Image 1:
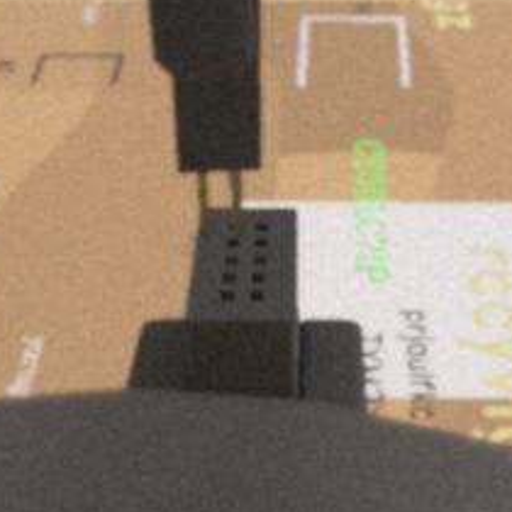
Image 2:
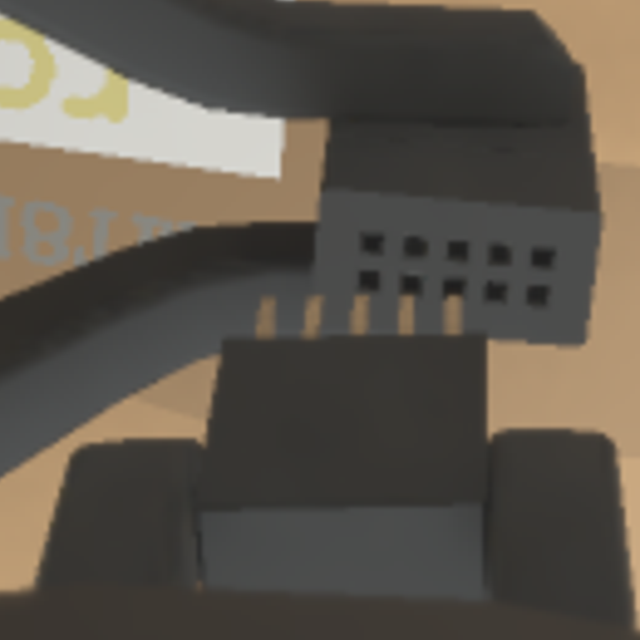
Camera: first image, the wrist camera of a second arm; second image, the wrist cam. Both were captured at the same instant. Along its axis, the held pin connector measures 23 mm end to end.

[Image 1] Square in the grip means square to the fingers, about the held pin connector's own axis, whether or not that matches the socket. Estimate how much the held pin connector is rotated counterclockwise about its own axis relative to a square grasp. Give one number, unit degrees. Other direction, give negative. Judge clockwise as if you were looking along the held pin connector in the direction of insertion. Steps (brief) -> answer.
Across its leading end, its midline runs from (197, 198) to (239, 196)
Square in the fingers, that would run from (197, 198) to (239, 196)
So it's rolled about 0°
So: 0
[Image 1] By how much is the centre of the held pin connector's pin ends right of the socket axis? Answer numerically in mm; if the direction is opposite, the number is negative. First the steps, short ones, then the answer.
Leading end at (218, 197), socket at (244, 259)
Gap along the axis ≈ 10.1 mm
Pushed straight in, it lands at (224, 296)
Its miss has a component of 21.9 px left
Scale that way ≈ 11.59 px/mm
Offset = 21.9 / 11.59 = 1.9 mm
So: -1.9
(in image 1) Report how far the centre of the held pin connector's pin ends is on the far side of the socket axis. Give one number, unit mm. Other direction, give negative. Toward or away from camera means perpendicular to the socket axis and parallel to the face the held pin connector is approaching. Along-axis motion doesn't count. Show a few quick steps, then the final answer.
Image 1: leading end at (218, 197), socket at (244, 259)
Image 2: leading end at (362, 321), socket at (455, 269)
Let g be the gap along the axis, d the offset away from image 1's camera, and s the offset to the right in image 1
s ≈ -1.9 mm
In image 1 it looks 5.0 mm out along the axis: 0.8 g + 0.59 d + 0.01 s = 5.0
In image 2 it looks -5.1 mm across the axis (right is positive): 1.0 d = -5.1
Solving: g = 10.0 mm, d = -5.1 mm
So: -5.1
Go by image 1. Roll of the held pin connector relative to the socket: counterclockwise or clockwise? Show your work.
Across its leading end, its midline runs from (197, 198) to (239, 196)
Matched to the socket, that would run from (197, 197) to (239, 198)
So it's rolled about 7° counterclockwise
So: counterclockwise
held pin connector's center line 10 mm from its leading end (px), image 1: (214, 86)
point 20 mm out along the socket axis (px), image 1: (235, 54)
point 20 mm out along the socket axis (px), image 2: (454, 444)
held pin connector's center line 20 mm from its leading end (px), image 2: (346, 526)
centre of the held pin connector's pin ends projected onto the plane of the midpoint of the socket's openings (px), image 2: (368, 241)
